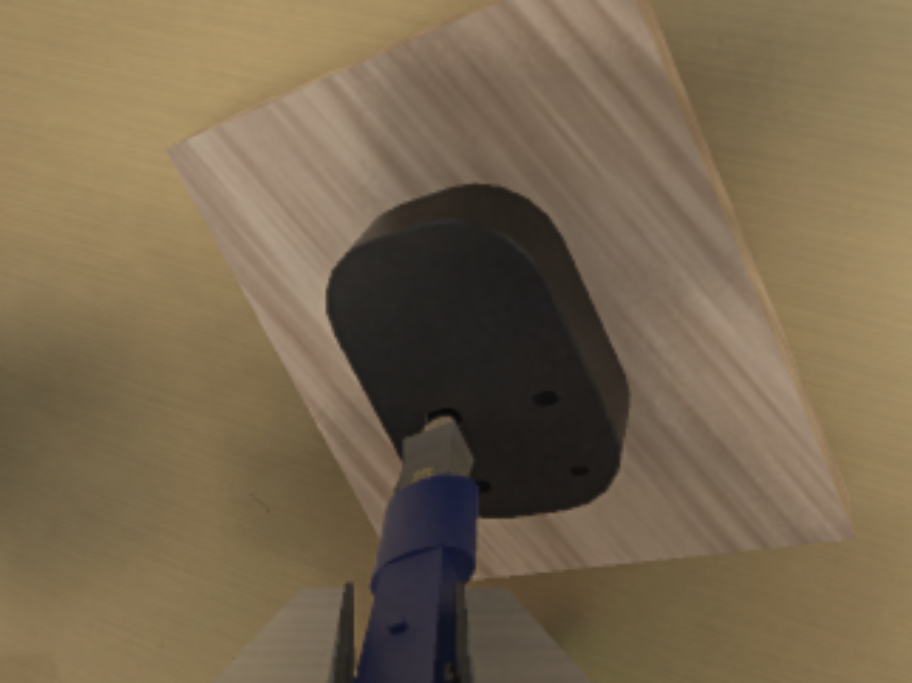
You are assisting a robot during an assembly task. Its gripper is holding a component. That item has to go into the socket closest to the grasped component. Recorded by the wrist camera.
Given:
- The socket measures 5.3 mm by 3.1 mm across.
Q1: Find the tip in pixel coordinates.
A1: (441, 423)

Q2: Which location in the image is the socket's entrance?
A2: (444, 419)

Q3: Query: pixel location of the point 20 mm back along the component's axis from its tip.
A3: (430, 516)

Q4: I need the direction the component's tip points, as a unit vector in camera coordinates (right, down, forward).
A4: [0.10, -0.25, 0.96]

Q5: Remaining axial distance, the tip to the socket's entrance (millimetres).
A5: 1 mm

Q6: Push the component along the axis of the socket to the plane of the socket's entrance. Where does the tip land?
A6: (443, 419)

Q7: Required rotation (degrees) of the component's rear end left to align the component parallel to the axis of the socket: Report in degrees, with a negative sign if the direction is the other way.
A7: +9.7

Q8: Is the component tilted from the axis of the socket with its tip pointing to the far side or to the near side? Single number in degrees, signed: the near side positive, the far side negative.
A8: -12.3

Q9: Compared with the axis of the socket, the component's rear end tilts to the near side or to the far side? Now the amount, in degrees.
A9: 12.3° to the near side
